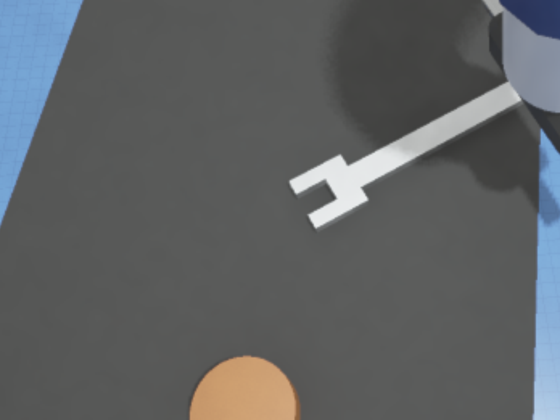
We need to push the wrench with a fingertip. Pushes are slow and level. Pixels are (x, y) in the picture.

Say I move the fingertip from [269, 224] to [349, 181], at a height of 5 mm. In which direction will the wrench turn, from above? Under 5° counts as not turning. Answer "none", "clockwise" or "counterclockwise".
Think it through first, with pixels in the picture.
In the picture, it goes mostly right.
The center of mass is at [420, 143].
The push's line passes through the center of mass.
Pushing right, through the center of mass, slides it with almost no turn.
Answer: none
